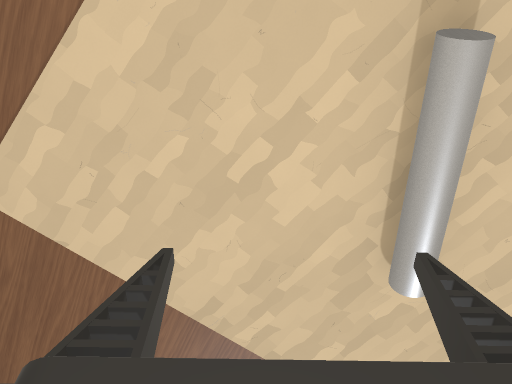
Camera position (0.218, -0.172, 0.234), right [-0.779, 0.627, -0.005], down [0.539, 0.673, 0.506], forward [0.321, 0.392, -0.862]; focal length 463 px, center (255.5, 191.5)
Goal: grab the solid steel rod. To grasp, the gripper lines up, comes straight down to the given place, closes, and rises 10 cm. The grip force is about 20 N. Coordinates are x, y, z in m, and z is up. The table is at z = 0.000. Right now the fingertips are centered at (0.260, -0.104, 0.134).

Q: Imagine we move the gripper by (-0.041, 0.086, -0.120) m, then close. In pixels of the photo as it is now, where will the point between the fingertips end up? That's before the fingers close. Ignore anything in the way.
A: (434, 178)

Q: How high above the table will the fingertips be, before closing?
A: 0.014 m

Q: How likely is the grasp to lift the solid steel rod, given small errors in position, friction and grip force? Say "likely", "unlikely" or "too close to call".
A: too close to call

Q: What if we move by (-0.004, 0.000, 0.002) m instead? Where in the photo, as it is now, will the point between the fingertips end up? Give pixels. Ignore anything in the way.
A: (307, 254)

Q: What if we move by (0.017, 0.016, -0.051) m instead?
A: (275, 223)

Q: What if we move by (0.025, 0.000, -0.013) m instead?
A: (228, 271)

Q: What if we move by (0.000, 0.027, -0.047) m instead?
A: (328, 223)

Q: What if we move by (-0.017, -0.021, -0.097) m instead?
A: (281, 64)

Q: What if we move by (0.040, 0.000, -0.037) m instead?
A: (200, 247)

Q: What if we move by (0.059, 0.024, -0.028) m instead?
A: (204, 327)

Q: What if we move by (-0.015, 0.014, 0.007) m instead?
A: (372, 277)
